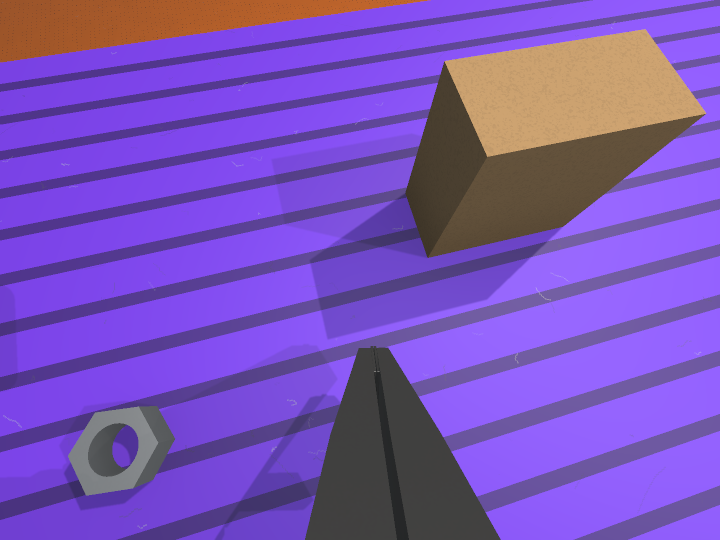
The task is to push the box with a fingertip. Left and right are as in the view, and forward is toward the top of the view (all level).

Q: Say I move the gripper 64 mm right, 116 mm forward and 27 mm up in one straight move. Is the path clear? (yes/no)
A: no

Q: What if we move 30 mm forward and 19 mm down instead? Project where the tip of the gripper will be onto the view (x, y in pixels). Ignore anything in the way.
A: (368, 297)

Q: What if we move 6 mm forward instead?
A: (372, 346)

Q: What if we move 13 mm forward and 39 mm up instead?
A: (383, 300)

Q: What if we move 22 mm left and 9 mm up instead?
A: (307, 361)

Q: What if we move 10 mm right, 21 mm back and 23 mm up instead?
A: (414, 436)
